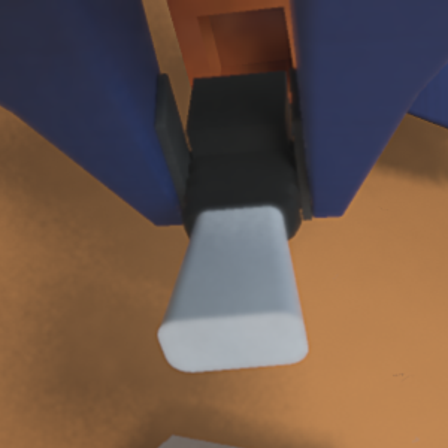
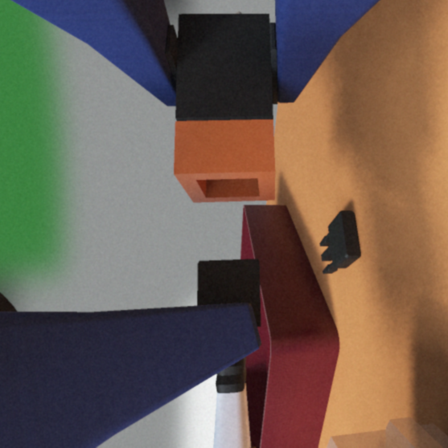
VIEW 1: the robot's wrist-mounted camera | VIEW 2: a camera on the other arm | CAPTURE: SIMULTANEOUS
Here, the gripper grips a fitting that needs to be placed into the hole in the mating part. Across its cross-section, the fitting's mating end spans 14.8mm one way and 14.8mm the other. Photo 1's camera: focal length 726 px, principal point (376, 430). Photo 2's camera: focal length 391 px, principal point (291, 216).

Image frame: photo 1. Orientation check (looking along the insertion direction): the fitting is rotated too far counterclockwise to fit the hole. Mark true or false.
False
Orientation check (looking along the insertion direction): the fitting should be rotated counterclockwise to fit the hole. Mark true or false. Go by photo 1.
True
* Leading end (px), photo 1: (248, 115)
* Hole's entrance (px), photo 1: (249, 55)
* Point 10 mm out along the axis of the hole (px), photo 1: (248, 83)
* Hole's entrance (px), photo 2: (230, 188)
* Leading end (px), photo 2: (230, 263)
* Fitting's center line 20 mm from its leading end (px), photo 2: (231, 343)
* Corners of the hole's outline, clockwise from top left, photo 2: (195, 179), (257, 178), (259, 196), (206, 197)
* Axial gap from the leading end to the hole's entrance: 20 mm
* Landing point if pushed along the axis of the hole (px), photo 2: (230, 188)
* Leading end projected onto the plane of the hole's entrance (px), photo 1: (250, 56)
